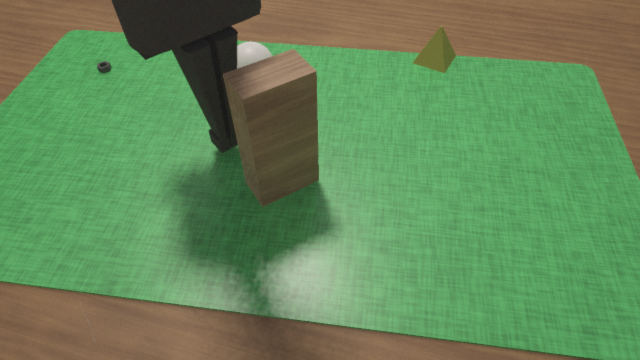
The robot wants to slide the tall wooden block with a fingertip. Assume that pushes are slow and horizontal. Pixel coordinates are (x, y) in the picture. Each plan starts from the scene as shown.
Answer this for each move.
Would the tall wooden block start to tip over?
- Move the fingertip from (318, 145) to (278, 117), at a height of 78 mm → Yes.
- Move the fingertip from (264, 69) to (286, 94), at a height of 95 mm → Yes.
